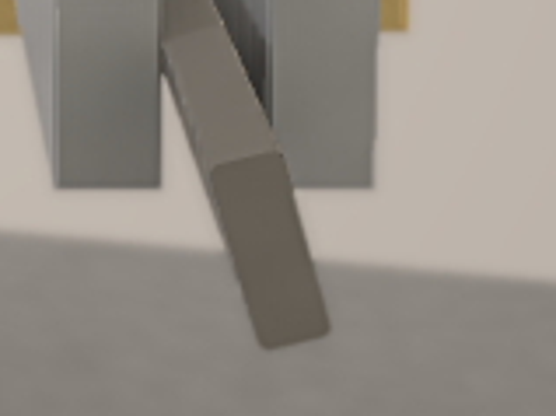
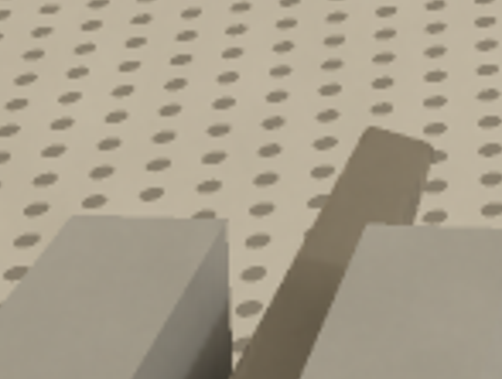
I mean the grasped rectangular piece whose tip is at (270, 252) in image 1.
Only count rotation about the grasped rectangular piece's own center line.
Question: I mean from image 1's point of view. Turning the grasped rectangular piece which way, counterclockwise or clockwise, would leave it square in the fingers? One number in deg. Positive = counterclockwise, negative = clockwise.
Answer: -15
